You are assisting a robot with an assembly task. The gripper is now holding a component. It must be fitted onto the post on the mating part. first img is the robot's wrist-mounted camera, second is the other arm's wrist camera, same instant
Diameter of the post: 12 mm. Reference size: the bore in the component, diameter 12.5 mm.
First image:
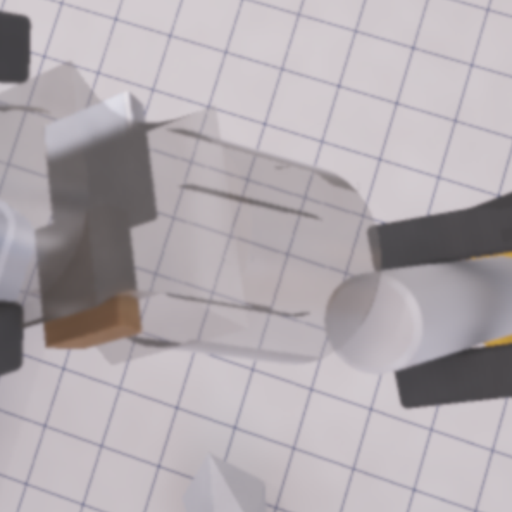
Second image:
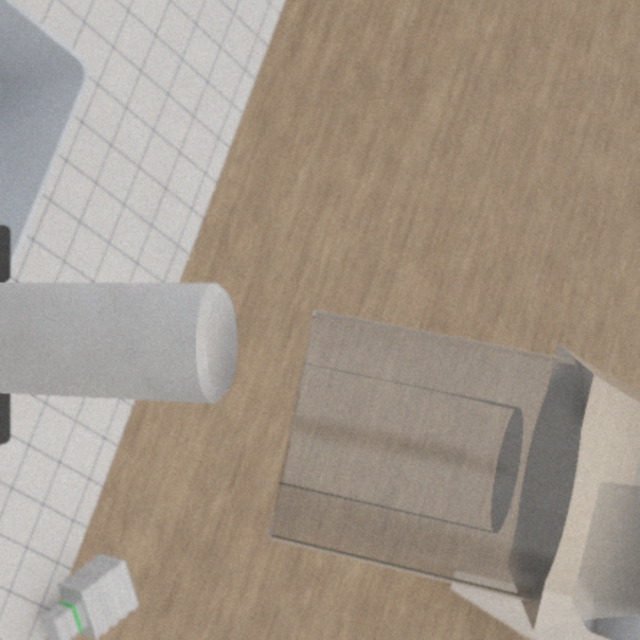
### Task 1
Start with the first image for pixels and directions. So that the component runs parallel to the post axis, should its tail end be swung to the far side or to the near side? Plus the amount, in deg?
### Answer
near side, 12.6°
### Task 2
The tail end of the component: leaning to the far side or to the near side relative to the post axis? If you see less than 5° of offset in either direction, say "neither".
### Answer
far side
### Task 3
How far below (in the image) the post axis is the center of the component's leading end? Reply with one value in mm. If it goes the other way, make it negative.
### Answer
-8.2
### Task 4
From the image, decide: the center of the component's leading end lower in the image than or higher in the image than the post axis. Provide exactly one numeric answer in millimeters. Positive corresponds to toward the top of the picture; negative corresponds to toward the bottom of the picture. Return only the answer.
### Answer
+8.2
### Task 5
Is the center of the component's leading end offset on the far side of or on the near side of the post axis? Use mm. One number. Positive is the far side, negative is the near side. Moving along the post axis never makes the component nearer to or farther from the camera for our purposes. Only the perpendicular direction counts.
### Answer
+5.8
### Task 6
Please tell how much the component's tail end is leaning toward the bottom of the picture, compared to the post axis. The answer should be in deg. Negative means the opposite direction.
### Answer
-10.9
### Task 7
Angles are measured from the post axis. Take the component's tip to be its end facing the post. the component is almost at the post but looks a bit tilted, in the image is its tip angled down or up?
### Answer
its tip is angled down.
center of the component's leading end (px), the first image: [295, 263]
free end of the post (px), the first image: [370, 323]
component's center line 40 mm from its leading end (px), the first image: [62, 215]
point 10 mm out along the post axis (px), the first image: [341, 329]
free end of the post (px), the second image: [222, 343]
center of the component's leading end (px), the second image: [290, 423]
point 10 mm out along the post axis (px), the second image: [324, 345]
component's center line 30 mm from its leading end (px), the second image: [609, 492]
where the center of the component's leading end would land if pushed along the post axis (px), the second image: [238, 420]
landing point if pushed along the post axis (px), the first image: [311, 262]
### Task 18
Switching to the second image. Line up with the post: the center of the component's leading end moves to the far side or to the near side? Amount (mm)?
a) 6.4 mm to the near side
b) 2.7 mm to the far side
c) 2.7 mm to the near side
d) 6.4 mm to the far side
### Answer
a
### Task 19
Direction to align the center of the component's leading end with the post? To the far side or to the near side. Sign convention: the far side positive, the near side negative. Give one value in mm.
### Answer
-6.4
